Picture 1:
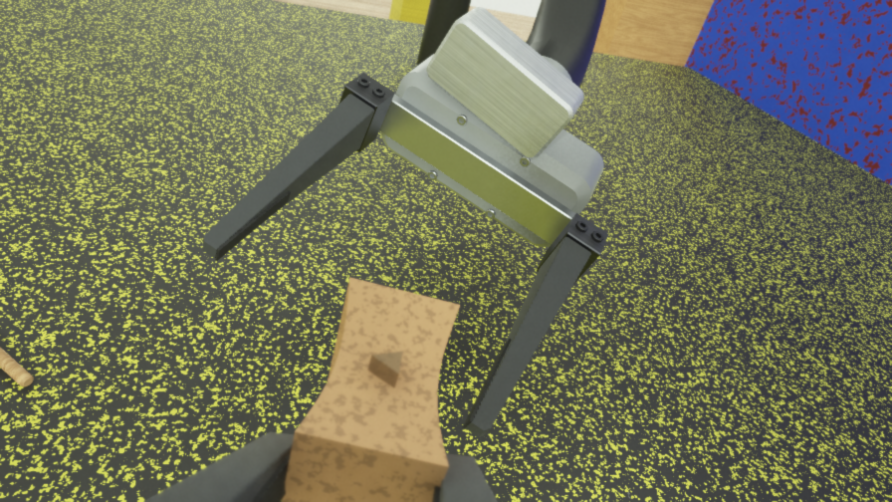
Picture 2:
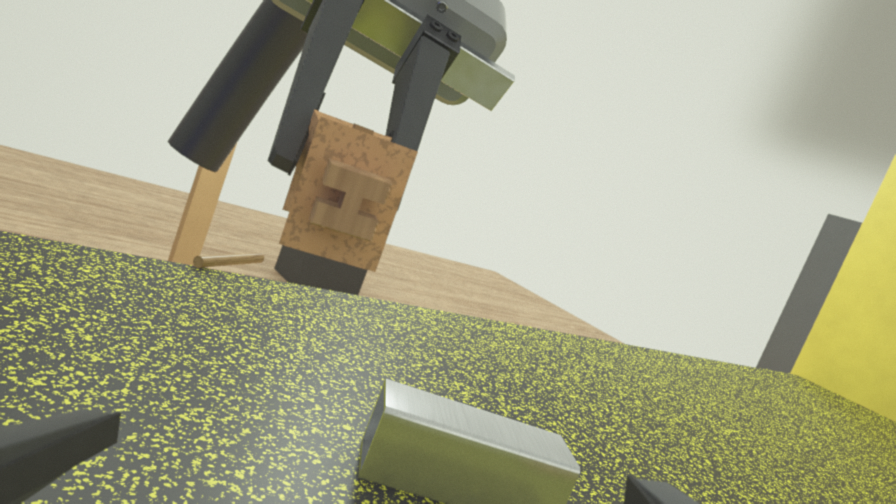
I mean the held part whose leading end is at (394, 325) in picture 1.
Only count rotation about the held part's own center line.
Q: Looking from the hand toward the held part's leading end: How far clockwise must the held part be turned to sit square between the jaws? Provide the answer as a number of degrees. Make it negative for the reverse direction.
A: -8.5
